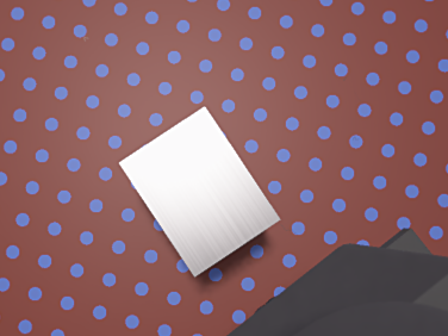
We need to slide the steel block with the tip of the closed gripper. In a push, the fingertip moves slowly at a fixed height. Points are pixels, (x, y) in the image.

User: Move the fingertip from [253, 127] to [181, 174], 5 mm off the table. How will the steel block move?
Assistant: It slides, and turns counterclockwise by about 20° (seen from above).
